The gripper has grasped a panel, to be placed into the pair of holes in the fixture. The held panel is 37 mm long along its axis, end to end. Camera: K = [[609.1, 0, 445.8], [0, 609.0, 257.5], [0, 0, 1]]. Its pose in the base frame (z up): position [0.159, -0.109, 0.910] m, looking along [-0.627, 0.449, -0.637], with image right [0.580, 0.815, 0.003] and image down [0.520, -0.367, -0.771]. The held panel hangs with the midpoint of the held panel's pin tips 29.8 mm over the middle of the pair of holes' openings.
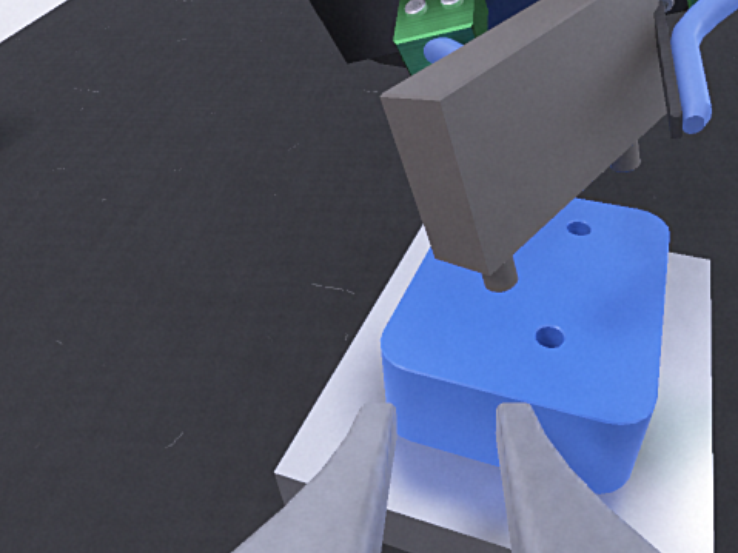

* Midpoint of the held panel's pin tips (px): [569, 220]
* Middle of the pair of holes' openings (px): [566, 276]
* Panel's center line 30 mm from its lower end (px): [540, 65]
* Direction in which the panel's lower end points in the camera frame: [0.26, 0.80, 0.54]
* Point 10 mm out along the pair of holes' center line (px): [571, 243]
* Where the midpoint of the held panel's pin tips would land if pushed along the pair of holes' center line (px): [551, 330]
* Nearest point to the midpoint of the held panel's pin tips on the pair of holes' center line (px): [584, 169]
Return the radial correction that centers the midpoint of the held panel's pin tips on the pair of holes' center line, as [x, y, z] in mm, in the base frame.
[-11.2, 15.3, 0.0]
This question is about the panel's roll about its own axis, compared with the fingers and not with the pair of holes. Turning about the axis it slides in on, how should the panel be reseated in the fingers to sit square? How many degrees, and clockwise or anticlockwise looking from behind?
32 degrees anticlockwise
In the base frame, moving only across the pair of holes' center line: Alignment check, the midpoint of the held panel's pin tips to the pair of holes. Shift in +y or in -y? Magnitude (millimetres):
+y, 15.3 mm
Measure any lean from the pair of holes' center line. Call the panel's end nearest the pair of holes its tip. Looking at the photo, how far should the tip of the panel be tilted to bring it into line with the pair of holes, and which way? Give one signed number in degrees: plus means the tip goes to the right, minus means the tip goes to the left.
-16°
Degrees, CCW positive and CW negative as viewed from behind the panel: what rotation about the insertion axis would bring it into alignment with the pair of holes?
24°
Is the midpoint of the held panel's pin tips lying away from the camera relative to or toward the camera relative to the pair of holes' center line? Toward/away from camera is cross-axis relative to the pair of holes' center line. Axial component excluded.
Toward
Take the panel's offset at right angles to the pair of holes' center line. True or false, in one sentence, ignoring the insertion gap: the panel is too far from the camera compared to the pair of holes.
False, it is not too far from the camera.
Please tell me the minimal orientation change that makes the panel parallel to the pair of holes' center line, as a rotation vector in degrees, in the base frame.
[-9, 13, 0]
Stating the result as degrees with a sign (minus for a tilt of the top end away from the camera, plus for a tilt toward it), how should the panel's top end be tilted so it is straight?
+2°
